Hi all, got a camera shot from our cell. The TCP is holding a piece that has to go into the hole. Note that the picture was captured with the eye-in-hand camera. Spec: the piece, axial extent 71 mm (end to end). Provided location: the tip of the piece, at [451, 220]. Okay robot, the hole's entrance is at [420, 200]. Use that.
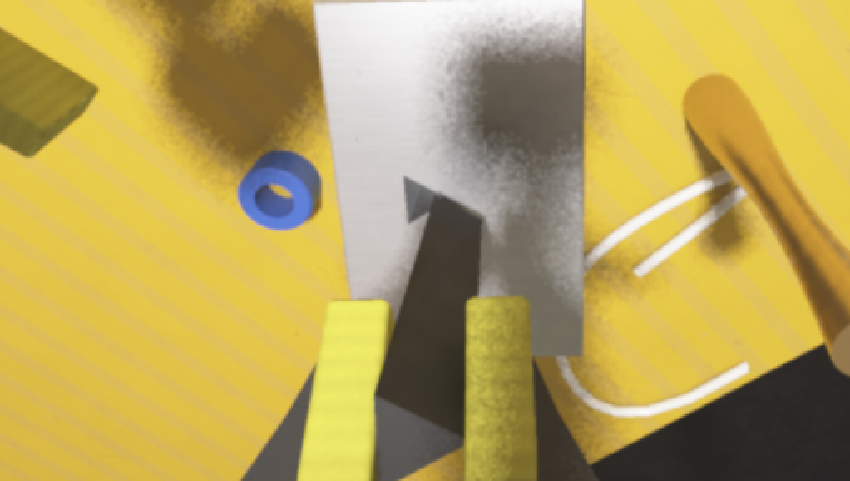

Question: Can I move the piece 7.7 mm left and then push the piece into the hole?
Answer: No. Tilt the piece's back end 7° to the far side, pivoting on its leading end. Then make that move, and slide it straight in.
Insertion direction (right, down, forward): [0.03, -0.32, 0.95]
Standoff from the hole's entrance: 6.0 mm
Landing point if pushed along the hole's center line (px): [453, 208]
